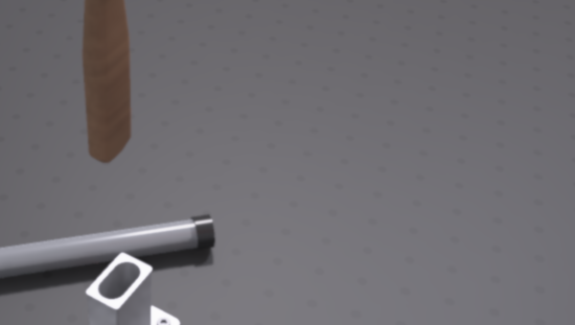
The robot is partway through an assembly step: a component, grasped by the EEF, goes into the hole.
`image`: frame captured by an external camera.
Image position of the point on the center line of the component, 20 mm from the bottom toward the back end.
(108, 100)

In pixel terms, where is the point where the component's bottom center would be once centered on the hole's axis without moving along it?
(114, 149)

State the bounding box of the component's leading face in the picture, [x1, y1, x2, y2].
[97, 143, 123, 163]

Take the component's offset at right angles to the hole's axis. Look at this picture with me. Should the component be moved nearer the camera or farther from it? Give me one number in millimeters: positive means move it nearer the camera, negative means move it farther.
-1.8 mm

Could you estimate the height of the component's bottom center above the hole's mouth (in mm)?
62.1

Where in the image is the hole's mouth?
(119, 280)

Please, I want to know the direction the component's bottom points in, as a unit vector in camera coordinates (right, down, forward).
[-0.03, 0.70, 0.72]

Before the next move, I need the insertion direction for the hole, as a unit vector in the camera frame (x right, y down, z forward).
[-0.03, 0.70, 0.72]

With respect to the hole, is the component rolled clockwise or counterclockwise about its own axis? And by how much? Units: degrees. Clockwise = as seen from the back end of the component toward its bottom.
0°

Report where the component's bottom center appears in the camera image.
(110, 153)

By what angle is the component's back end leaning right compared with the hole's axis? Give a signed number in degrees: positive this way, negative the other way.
0

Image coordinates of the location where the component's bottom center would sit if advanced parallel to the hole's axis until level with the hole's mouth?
(116, 284)

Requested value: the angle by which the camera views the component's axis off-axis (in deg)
48

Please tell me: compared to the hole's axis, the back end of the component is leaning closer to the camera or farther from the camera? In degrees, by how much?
0°
